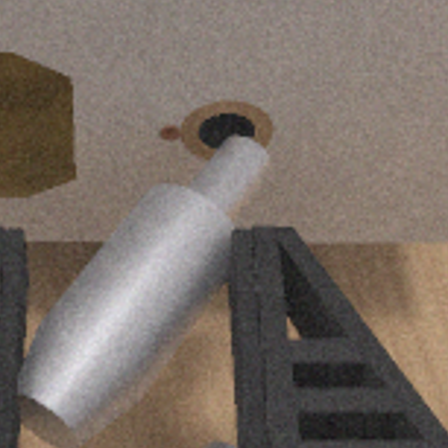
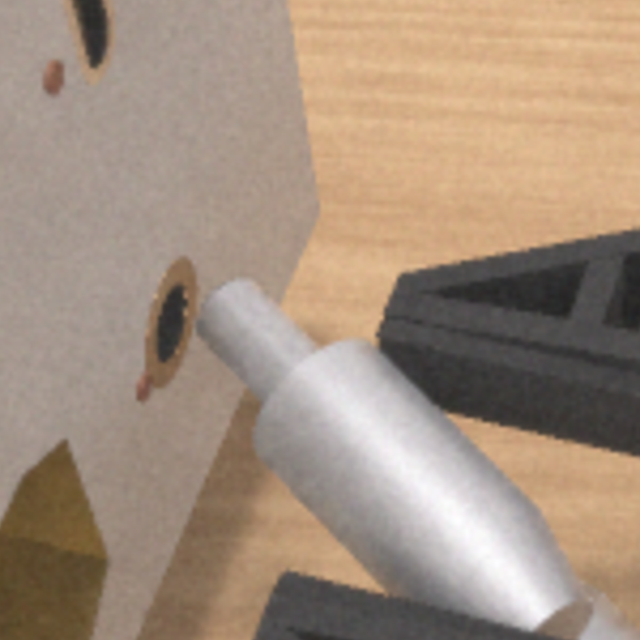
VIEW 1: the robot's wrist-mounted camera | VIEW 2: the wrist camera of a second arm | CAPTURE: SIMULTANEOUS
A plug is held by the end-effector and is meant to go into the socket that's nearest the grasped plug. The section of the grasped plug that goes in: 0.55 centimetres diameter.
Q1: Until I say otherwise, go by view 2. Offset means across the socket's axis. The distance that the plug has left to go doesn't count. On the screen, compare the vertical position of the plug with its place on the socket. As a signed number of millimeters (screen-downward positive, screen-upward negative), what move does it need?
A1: +2.1 mm
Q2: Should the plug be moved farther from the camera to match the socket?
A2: No
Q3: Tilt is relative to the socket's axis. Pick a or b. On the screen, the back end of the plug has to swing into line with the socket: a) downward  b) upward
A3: b
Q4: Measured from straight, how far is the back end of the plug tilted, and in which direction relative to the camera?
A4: 19°, toward the camera
